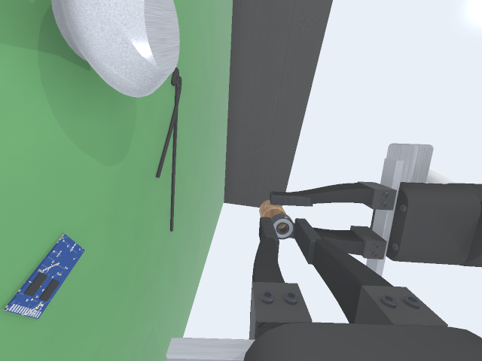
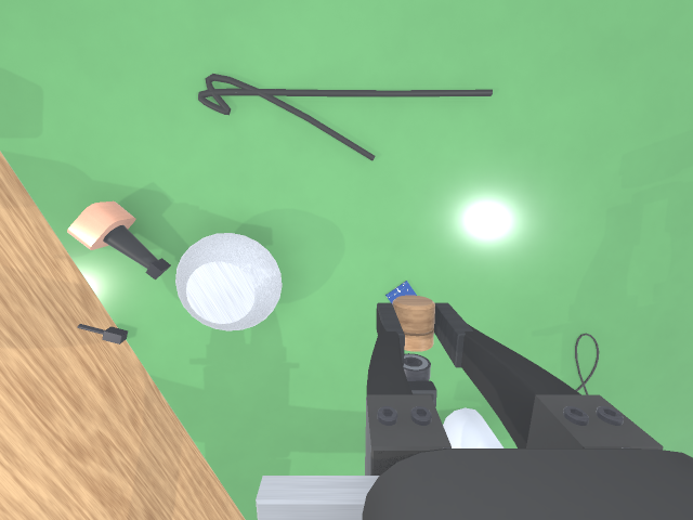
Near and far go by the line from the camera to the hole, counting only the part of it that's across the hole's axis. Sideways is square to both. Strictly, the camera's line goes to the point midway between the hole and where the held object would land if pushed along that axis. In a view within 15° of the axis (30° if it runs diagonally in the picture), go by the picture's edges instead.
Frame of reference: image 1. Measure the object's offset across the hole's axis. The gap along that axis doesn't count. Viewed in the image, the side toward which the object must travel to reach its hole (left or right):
Left

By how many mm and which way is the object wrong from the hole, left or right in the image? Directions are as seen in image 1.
3.1 mm right

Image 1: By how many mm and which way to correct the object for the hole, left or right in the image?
3.1 mm left
